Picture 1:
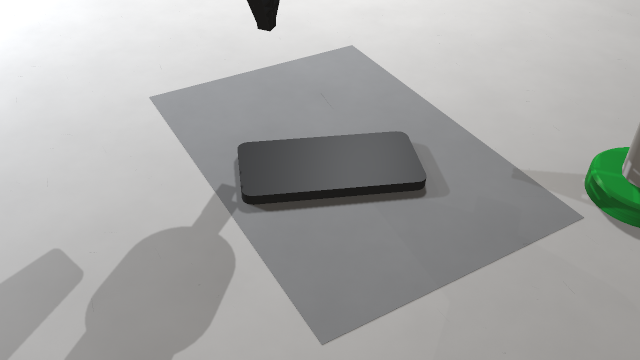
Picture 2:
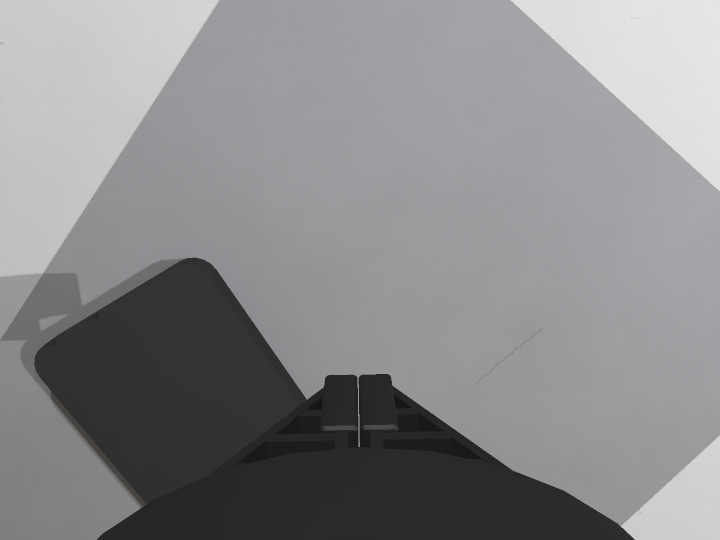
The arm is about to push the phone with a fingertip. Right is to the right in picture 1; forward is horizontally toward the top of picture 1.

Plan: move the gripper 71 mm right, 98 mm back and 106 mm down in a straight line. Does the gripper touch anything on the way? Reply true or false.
true
